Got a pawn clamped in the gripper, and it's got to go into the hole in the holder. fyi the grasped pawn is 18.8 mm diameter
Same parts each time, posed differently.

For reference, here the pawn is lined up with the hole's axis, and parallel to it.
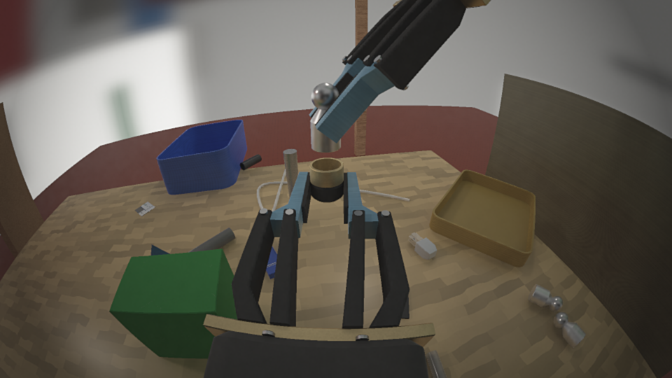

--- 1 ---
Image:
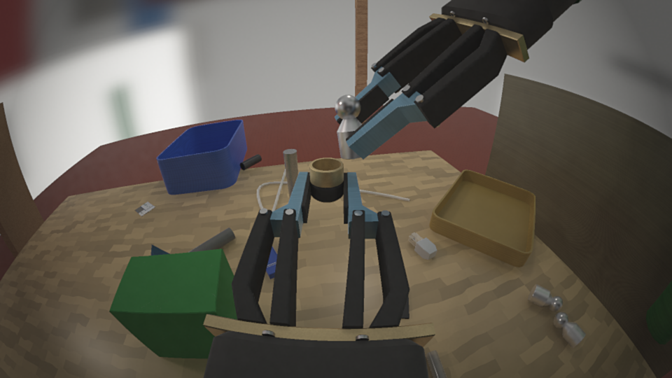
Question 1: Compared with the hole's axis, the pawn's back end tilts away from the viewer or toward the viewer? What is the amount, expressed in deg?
away, 11 degrees
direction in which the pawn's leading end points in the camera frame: [0.15, 0.94, 0.30]
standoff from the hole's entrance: 3.8 mm

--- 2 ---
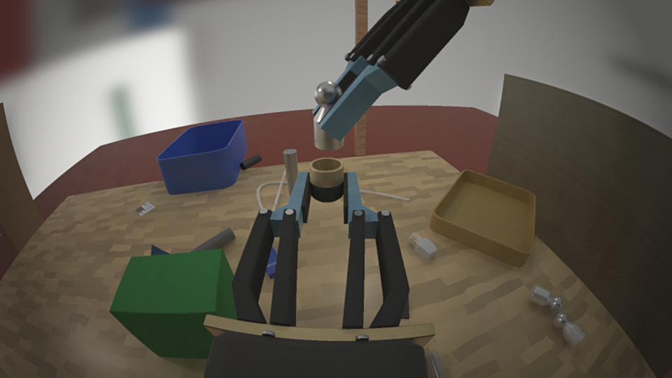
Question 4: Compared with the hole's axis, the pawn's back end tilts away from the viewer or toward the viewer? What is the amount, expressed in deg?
toward, 2 degrees
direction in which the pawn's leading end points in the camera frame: [0.00, 0.85, 0.52]
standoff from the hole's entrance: 12.8 mm

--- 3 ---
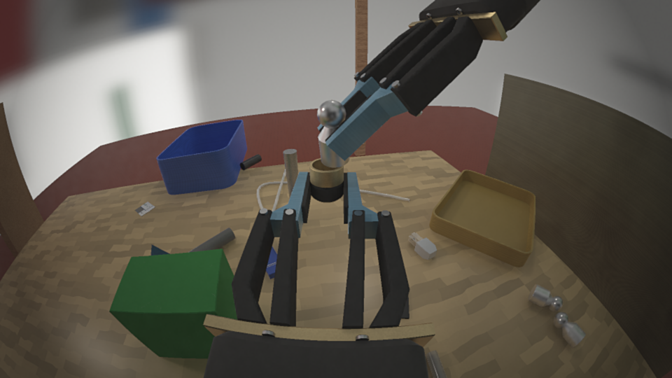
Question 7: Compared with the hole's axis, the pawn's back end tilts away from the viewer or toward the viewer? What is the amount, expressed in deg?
toward, 12 degrees
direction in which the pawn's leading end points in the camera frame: [0.06, 0.75, 0.66]
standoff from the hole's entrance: 3.1 mm

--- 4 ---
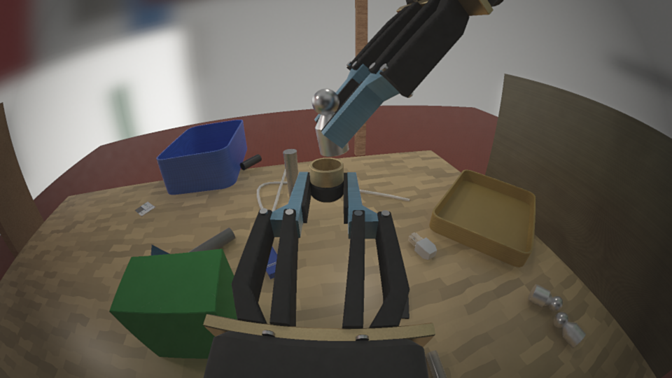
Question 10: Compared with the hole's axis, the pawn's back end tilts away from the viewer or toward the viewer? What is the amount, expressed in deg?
away, 2 degrees
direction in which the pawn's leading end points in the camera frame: [0.16, 0.88, 0.46]
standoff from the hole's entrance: 8.5 mm

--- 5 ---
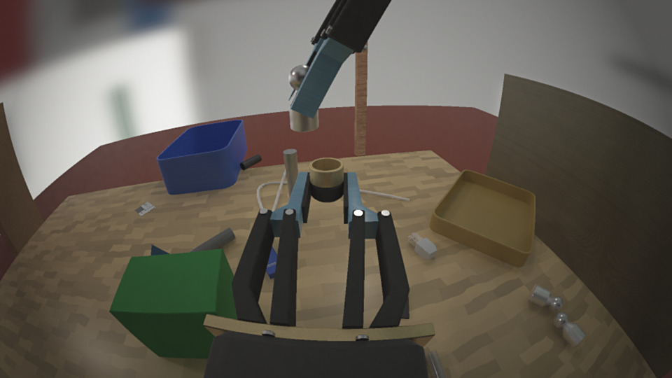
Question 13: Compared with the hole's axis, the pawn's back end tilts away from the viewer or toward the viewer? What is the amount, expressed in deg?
toward, 4 degrees
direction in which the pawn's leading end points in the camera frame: [0.00, 0.83, 0.55]
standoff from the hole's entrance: 23.0 mm
